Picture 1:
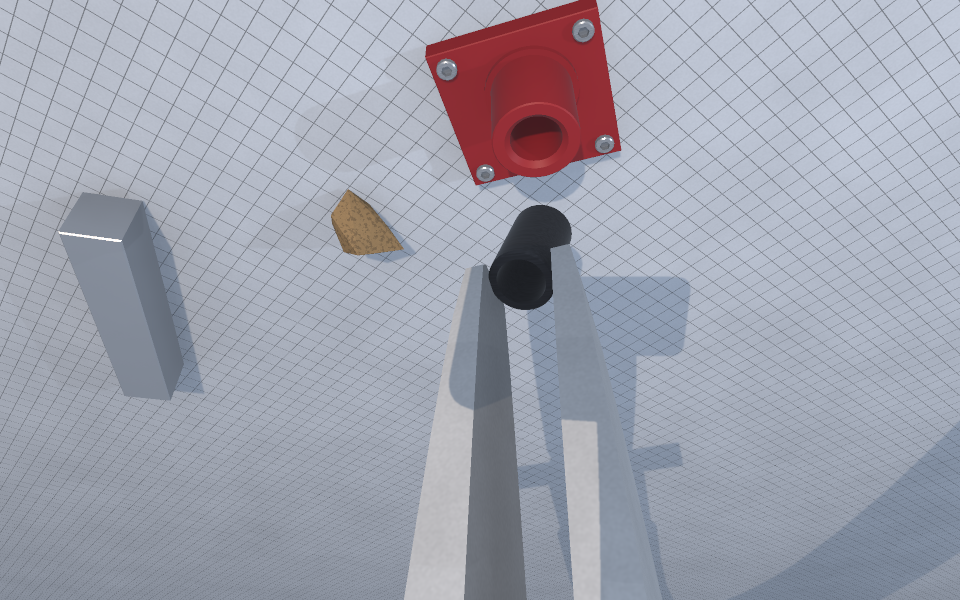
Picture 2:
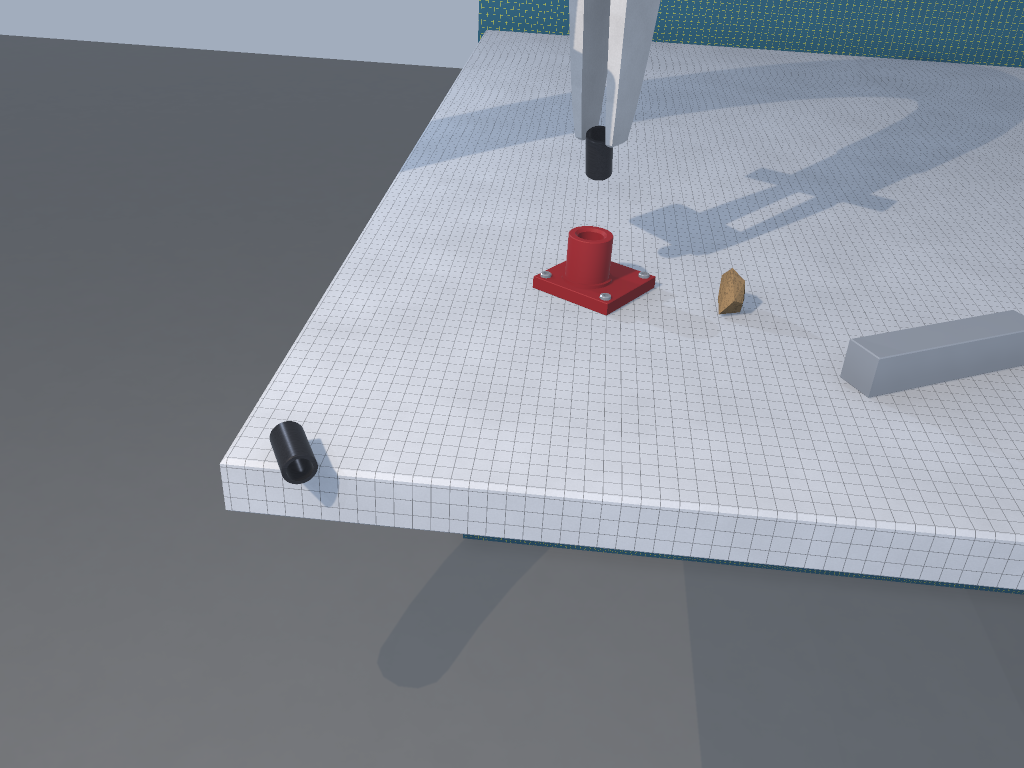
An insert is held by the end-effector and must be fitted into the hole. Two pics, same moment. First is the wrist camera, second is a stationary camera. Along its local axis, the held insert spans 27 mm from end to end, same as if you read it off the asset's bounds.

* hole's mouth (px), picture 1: (536, 142)
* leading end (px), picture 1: (542, 232)
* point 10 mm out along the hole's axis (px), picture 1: (538, 162)
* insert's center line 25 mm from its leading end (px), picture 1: (523, 277)
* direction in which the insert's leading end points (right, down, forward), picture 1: [0.26, -0.50, 0.82]
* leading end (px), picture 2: (598, 171)
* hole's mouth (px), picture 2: (591, 234)
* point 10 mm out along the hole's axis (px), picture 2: (592, 218)
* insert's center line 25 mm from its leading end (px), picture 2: (599, 137)
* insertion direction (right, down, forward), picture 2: [-0.05, 0.86, 0.51]
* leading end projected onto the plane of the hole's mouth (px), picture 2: (592, 234)
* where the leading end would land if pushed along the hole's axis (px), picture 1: (534, 144)
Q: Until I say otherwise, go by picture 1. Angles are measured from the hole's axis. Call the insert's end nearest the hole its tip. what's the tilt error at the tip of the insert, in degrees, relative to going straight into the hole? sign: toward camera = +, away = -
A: -20°
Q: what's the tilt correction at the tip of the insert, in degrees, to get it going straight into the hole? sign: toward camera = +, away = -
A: +20°
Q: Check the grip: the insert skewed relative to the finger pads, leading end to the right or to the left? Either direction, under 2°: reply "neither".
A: right
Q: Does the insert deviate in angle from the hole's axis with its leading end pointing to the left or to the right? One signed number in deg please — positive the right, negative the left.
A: 12
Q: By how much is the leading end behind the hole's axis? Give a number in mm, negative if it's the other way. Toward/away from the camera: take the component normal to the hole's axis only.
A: 0.5
